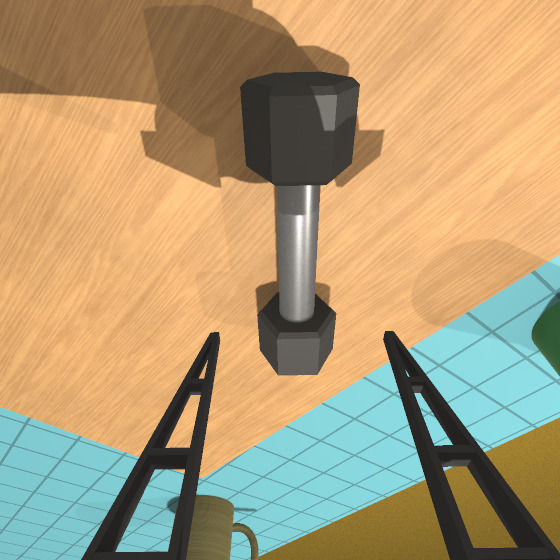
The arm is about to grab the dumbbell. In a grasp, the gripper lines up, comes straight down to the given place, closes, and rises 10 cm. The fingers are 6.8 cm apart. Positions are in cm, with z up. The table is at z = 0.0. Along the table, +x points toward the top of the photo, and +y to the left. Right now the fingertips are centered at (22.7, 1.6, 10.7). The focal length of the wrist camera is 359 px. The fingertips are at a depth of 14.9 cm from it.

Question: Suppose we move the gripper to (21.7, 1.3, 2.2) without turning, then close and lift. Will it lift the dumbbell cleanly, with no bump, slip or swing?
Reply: Yes

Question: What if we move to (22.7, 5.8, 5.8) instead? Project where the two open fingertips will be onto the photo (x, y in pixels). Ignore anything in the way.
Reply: (150, 268) and (280, 268)

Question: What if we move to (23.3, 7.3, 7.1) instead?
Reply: (108, 272) and (248, 272)

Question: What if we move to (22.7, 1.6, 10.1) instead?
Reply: (221, 324) and (380, 323)

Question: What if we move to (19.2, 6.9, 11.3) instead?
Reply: (109, 398) and (258, 397)

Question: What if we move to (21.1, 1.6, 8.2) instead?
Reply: (229, 320) and (366, 319)

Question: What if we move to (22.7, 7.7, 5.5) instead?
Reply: (115, 265) and (244, 264)

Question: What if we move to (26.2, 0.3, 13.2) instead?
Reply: (238, 314) and (465, 313)

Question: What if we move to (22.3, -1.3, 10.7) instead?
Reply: (289, 342) and (451, 341)
